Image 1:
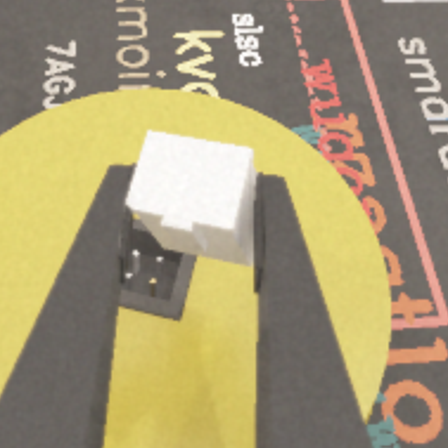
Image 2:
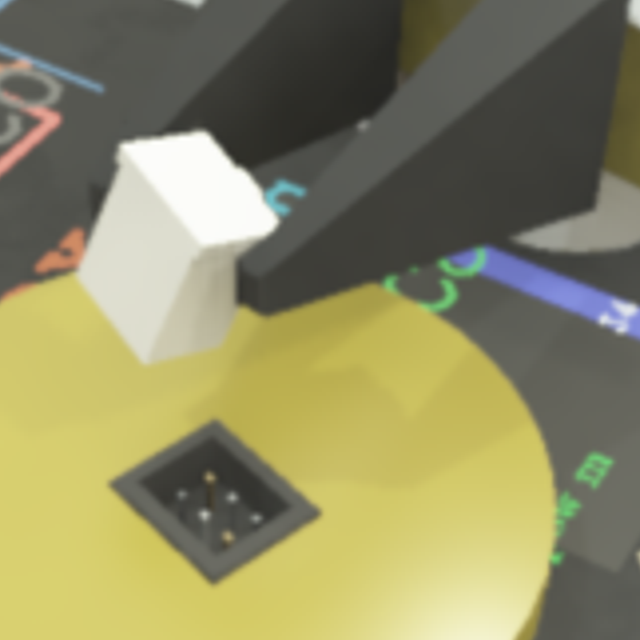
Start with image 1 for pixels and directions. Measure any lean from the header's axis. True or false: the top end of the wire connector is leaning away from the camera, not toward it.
False

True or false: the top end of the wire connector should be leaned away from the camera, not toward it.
True

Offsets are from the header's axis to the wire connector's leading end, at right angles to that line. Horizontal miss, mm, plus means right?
12.7 mm

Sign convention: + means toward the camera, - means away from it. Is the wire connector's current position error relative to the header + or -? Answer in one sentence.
The error is +.

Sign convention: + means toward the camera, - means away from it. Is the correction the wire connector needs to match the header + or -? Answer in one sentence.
The correction is -.

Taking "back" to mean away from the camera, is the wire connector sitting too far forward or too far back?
too far forward

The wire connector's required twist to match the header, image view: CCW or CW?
CCW

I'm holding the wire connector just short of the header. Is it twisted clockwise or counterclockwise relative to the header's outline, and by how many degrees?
Clockwise, 4 degrees.

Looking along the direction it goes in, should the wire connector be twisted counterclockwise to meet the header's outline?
Yes.

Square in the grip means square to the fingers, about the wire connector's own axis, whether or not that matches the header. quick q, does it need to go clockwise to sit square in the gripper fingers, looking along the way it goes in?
no

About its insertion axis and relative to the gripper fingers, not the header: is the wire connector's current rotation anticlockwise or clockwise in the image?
clockwise

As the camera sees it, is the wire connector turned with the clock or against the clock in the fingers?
with

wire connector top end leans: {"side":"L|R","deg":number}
{"side":"L","deg":15}

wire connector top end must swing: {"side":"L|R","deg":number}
{"side":"R","deg":15}
